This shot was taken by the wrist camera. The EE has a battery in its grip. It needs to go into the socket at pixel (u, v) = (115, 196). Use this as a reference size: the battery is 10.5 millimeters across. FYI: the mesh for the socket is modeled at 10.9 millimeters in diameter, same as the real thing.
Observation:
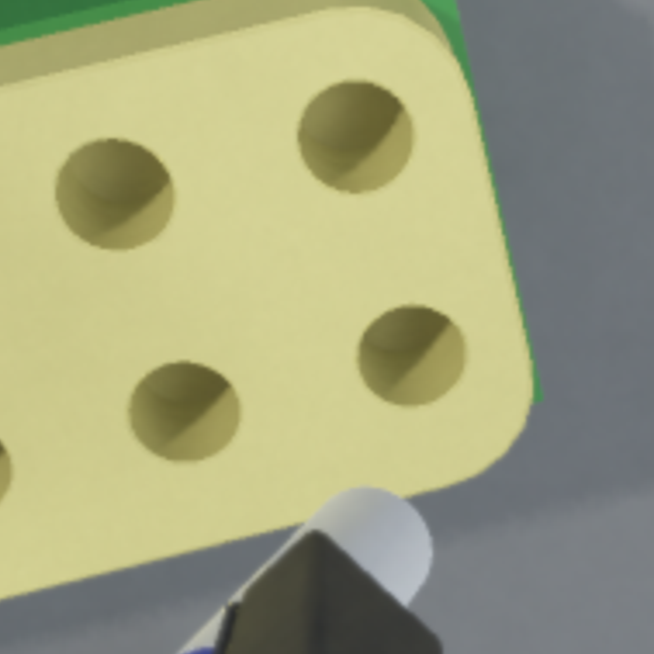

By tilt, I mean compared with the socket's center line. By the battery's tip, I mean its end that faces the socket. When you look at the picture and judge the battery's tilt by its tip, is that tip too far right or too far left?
The tip is too far right.
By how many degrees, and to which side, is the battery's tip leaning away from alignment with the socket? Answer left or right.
20 degrees, right
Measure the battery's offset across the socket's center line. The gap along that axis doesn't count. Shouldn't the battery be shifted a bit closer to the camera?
Yes
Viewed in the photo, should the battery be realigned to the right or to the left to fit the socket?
Left
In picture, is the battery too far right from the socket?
Yes
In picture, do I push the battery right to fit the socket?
No
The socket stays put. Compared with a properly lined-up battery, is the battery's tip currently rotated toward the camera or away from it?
The tip is rotated 8° away from the camera.
